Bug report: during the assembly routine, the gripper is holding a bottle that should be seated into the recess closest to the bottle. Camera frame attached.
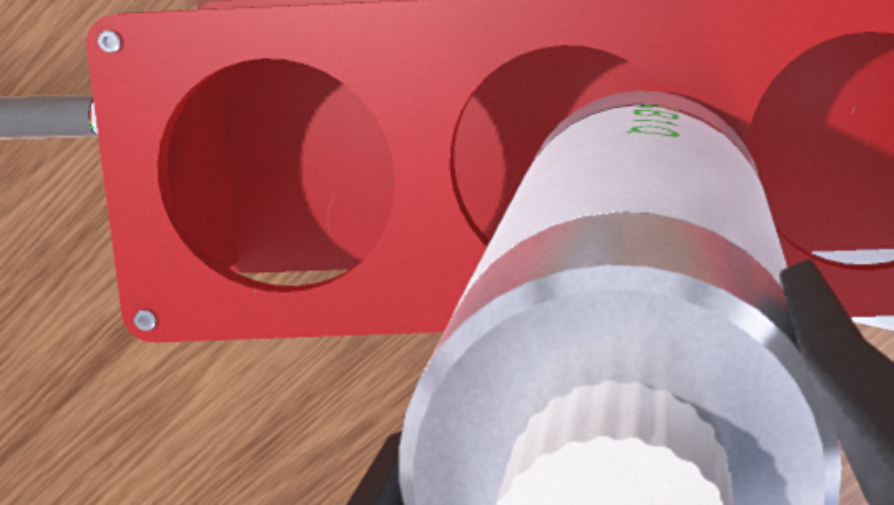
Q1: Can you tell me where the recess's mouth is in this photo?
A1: (569,165)

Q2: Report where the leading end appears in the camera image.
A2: (644,205)

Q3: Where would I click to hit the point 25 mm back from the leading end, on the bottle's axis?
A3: (640,243)

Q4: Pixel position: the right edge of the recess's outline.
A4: (690,166)

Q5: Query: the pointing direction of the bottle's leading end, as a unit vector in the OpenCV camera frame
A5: [0.01, -0.20, 0.98]

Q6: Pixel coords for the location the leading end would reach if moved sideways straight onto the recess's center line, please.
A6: (568,167)

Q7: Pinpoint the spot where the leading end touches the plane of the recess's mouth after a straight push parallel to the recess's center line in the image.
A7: (644,202)

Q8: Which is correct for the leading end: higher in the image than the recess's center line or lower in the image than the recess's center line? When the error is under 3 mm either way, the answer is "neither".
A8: Lower

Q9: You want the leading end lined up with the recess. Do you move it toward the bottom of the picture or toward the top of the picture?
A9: Up

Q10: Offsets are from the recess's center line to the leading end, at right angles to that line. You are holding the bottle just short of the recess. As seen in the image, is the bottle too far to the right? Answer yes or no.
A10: Yes

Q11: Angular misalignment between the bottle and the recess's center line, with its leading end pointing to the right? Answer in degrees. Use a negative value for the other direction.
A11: -1

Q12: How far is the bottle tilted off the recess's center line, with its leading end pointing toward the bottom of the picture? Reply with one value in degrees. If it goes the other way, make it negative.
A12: -2

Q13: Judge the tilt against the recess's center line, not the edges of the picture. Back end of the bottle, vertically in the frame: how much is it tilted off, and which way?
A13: 2°, down
